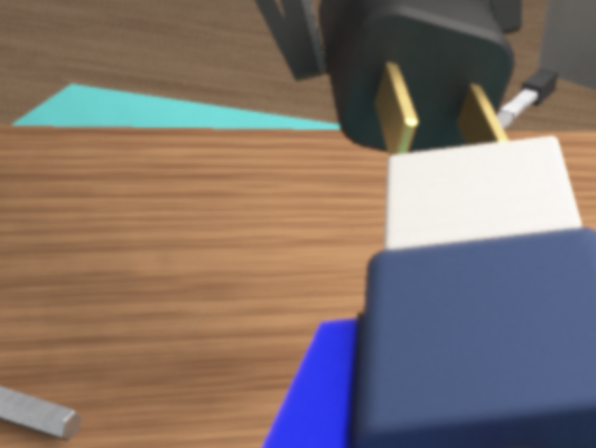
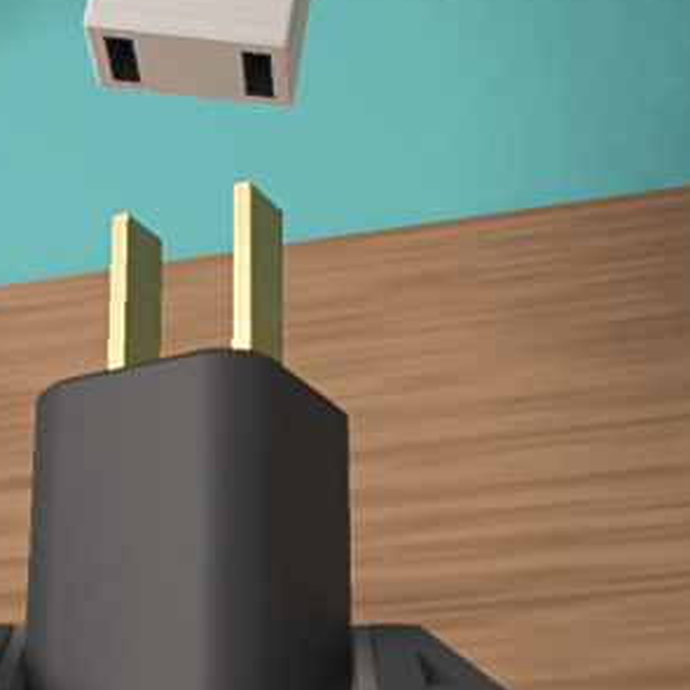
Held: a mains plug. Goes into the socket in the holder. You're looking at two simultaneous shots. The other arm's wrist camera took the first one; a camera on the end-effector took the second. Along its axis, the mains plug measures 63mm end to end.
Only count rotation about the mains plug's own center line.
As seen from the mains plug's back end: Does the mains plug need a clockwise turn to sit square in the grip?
yes
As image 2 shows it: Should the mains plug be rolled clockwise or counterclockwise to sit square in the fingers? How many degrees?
28° clockwise
